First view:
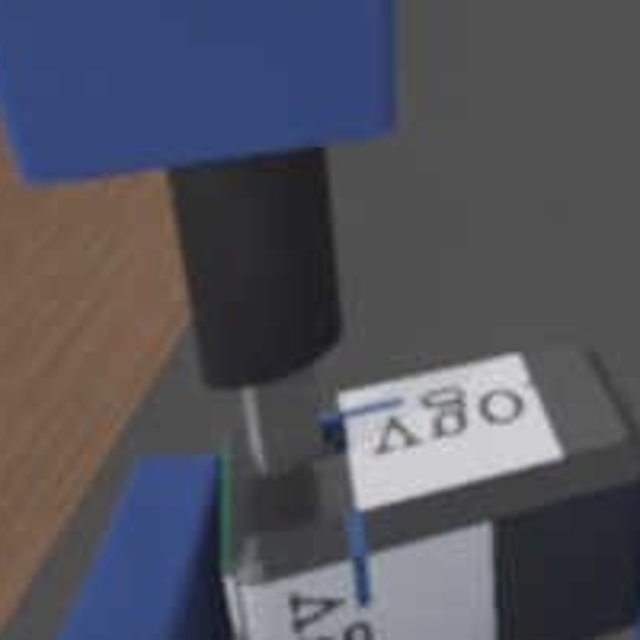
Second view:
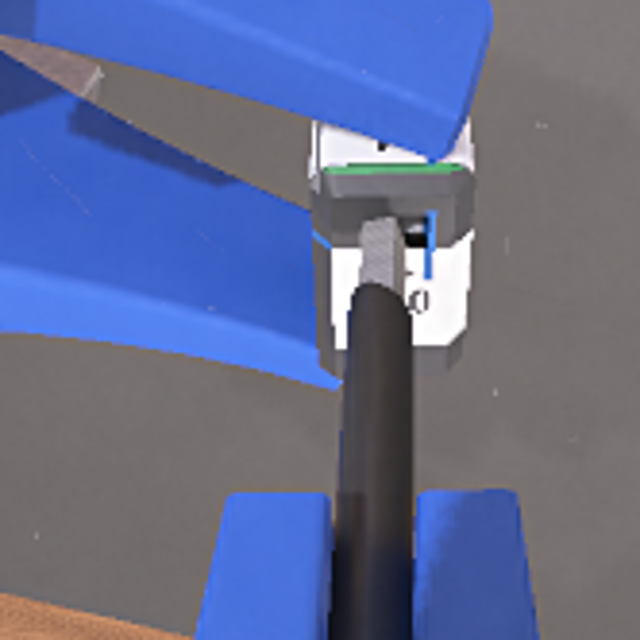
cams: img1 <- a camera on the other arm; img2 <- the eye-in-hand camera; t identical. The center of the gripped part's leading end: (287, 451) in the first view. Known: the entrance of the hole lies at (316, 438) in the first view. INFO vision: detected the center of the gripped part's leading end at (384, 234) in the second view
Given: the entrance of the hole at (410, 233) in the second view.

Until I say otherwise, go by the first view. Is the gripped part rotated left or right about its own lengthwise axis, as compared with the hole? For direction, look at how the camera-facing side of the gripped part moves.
Right
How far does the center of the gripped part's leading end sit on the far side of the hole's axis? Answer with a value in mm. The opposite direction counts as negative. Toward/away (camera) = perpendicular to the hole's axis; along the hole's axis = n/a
-2.2
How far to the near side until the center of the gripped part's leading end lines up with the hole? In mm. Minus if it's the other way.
-2.2
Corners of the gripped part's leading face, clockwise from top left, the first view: (251, 450), (308, 424), (324, 452), (266, 480)
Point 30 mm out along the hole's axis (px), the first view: (264, 21)
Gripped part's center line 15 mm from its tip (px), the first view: (262, 260)
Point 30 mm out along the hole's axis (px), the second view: (426, 602)
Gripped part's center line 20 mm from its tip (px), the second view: (376, 464)
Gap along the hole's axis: 1.6 mm
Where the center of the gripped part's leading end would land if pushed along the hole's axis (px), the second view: (384, 218)
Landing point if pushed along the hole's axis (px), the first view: (290, 471)
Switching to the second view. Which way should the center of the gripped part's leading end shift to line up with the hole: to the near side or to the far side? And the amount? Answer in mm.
Far side, 1.9 mm
